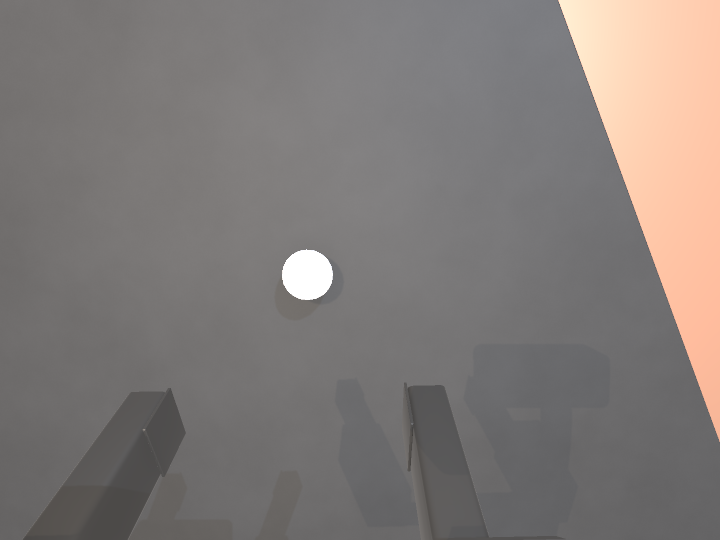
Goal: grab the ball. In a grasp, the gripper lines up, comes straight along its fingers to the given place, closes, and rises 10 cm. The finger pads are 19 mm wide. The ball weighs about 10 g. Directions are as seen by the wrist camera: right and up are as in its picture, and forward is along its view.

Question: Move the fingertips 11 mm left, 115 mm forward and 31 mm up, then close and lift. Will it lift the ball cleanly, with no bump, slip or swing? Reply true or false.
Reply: false

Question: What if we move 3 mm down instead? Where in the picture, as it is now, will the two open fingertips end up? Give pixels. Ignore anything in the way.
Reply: (178, 421) and (402, 416)

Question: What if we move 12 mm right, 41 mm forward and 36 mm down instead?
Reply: (257, 461) and (419, 457)

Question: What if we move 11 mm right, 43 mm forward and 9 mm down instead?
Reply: (257, 392) and (417, 389)

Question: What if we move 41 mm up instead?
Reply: (178, 273) and (402, 268)

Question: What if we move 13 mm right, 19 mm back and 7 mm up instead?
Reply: (193, 413) and (464, 407)

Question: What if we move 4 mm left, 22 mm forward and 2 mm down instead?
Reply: (198, 394) and (384, 389)
